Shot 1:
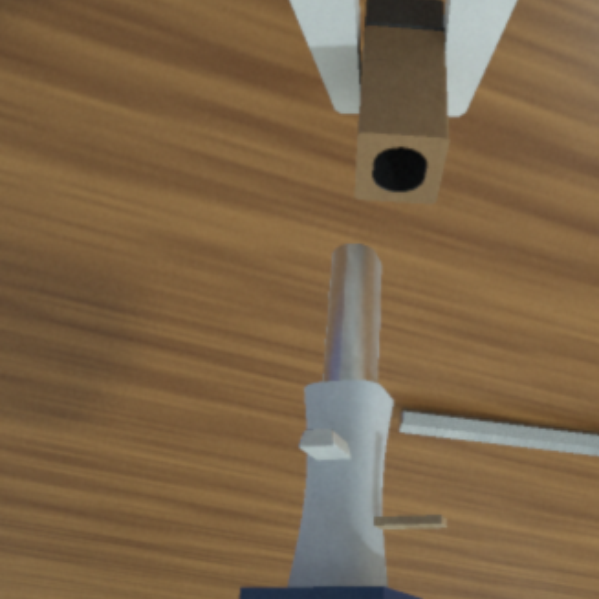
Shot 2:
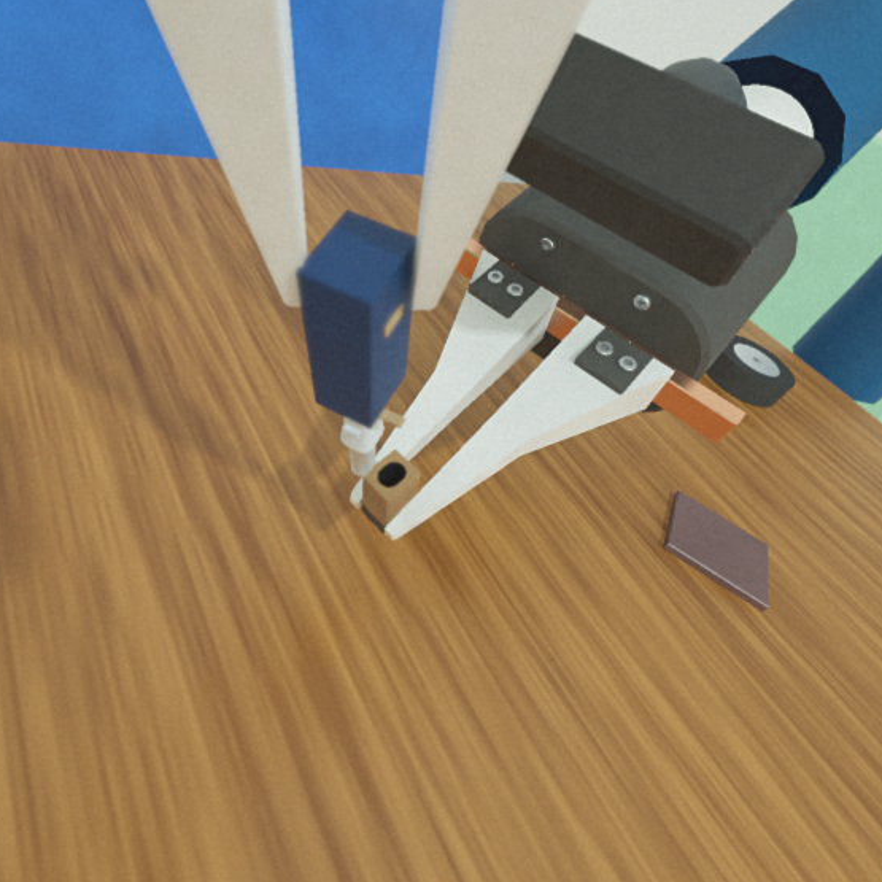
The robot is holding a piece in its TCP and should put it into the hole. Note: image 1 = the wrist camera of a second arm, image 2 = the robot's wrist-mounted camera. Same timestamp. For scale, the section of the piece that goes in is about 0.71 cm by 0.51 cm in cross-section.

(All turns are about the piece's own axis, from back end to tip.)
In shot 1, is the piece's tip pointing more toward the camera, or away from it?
away
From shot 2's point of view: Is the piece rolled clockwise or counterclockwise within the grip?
clockwise
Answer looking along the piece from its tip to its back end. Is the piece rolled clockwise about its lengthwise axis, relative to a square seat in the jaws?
no
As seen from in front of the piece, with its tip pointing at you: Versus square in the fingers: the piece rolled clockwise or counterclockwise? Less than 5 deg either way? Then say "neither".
counterclockwise
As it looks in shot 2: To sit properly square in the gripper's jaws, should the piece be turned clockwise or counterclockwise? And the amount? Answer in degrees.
counterclockwise, 29 deg
